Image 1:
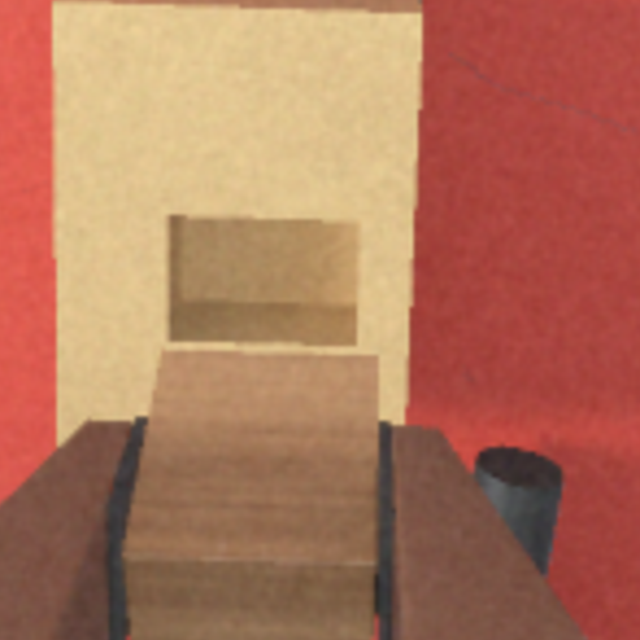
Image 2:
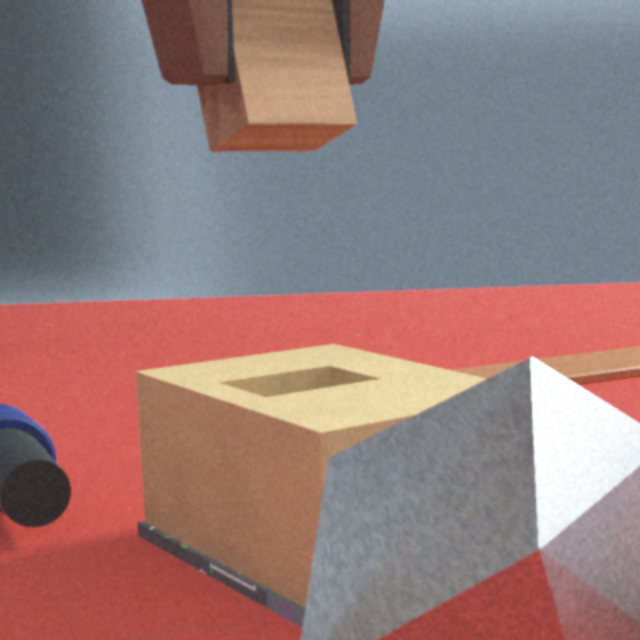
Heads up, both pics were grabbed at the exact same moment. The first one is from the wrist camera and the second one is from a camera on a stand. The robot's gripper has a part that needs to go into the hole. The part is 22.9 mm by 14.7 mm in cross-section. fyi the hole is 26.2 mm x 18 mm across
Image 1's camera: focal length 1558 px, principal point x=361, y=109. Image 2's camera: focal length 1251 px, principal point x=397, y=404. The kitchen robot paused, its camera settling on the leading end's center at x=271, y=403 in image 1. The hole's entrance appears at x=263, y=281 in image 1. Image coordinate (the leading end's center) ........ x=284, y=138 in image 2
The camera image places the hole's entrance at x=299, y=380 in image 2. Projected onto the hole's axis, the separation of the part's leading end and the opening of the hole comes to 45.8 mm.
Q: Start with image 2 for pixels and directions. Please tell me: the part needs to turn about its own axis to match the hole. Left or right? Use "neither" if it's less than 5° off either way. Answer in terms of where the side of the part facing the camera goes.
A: neither
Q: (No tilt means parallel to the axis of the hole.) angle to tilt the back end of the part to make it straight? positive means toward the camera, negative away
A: +17°
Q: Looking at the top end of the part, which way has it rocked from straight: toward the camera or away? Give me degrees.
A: Away from the camera, 17°
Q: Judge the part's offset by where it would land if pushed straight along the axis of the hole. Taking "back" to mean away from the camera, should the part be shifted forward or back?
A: back
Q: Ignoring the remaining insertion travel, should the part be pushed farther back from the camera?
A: Yes.
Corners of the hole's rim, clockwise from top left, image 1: x=168, y=215, x=361, y=221, x=357, y=346, x=167, y=340
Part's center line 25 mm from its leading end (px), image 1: x=252, y=590
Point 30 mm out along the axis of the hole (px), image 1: x=248, y=368
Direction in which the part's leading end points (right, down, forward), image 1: [0.02, -0.54, 0.84]
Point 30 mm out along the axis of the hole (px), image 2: x=294, y=224
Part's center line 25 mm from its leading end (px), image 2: x=257, y=6
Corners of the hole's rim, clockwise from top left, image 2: x=217, y=382, x=329, y=365, x=381, y=378, x=265, y=397
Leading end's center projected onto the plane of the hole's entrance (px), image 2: x=292, y=385
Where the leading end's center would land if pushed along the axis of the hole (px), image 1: x=289, y=263
